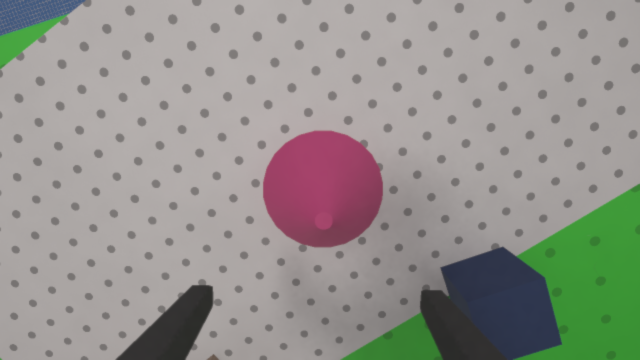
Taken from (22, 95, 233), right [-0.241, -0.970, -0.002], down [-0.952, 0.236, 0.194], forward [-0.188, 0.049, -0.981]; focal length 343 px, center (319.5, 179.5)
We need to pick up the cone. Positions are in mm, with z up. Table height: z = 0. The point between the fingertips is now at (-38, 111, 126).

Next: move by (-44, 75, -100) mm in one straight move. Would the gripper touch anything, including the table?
No.

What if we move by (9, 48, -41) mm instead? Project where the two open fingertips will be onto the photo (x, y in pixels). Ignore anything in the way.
(136, 254) and (289, 257)
